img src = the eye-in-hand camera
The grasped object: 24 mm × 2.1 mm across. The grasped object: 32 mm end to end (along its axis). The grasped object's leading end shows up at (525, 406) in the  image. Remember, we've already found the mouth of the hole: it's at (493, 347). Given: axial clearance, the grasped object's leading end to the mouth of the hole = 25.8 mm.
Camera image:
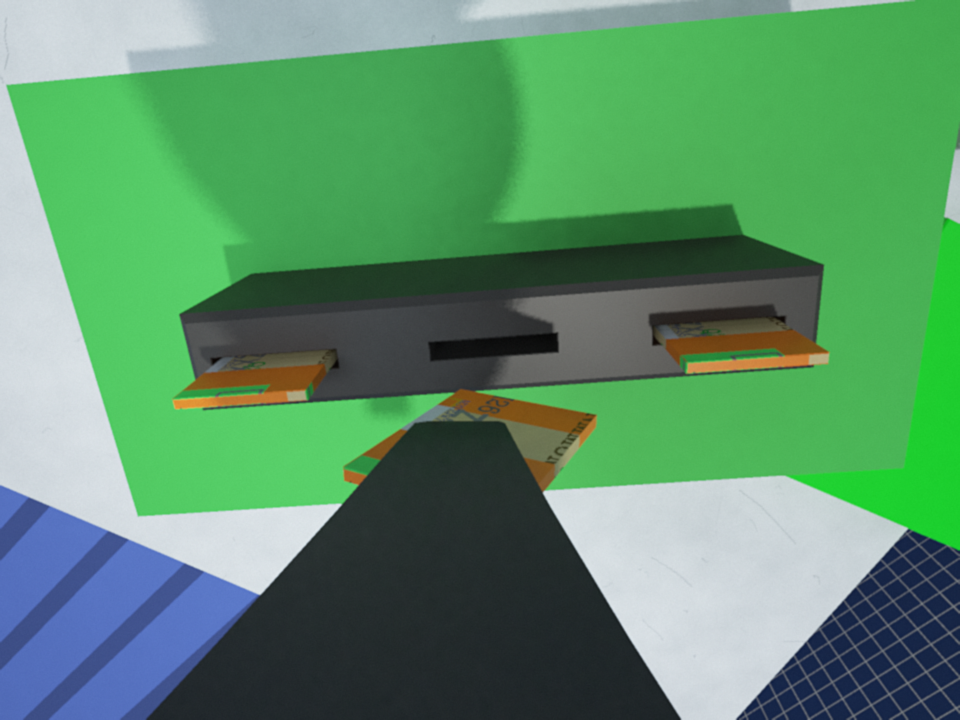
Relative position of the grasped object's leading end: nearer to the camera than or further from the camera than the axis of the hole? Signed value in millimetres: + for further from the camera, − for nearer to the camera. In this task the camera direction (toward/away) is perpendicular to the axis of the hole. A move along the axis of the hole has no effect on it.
2.2
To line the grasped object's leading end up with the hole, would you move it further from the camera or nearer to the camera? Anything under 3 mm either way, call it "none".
none
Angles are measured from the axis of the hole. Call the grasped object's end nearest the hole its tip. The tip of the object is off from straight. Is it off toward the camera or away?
away
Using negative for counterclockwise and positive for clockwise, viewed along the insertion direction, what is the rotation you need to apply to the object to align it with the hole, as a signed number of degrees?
-5°
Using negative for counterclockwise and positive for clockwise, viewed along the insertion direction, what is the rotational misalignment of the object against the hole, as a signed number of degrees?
+5°
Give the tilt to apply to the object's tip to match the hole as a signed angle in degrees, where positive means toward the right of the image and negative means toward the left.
-26°
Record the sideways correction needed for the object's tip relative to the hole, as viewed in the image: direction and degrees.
Left, 26°
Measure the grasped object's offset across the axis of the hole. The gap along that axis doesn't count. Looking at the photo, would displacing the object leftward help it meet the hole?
Yes
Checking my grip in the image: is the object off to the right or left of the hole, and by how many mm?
Right, 4.9 mm
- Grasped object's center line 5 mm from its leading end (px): (513, 417)
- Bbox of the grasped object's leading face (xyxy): [461, 388, 597, 426]
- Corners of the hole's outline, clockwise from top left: (428, 342), (557, 332), (558, 352), (430, 361)
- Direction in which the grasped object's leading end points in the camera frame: [0.45, -0.28, 0.85]
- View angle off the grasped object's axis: 31 degrees
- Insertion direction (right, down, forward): [0.01, -0.33, 0.94]
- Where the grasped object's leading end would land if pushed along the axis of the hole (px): (518, 355)
